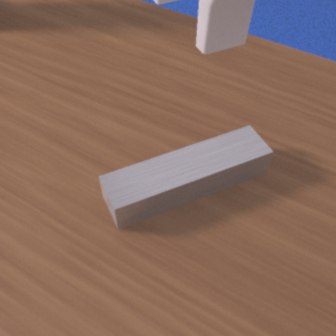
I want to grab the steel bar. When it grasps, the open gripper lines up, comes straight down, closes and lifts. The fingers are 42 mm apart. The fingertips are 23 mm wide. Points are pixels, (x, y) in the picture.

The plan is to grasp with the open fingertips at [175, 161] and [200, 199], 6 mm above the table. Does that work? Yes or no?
Yes
